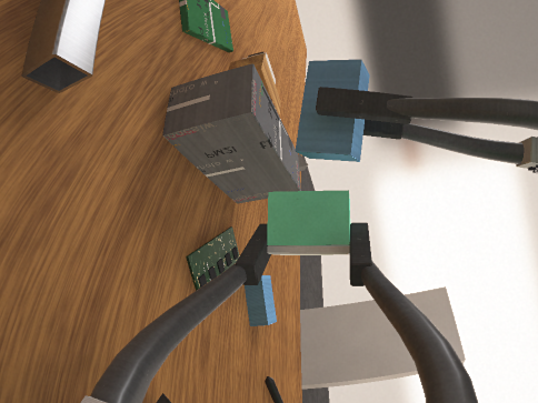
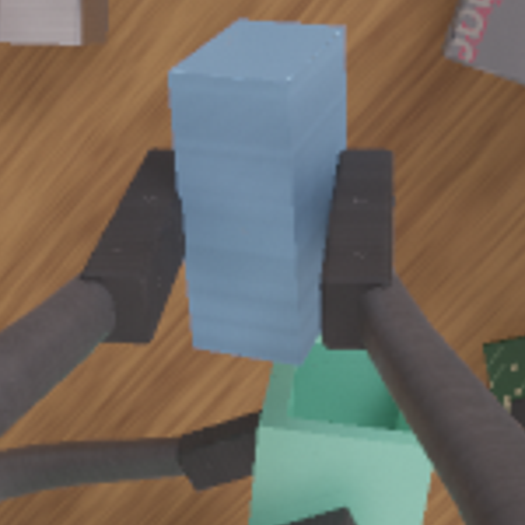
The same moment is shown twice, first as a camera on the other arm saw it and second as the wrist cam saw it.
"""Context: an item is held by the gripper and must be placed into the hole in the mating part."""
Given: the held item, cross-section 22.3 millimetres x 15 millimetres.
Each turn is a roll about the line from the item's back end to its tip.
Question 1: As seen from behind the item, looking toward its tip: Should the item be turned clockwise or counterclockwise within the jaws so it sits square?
counterclockwise

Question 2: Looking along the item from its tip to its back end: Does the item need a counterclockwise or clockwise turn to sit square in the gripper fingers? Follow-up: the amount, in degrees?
14 degrees clockwise

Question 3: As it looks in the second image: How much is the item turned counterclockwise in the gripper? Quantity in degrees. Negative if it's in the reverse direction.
-14
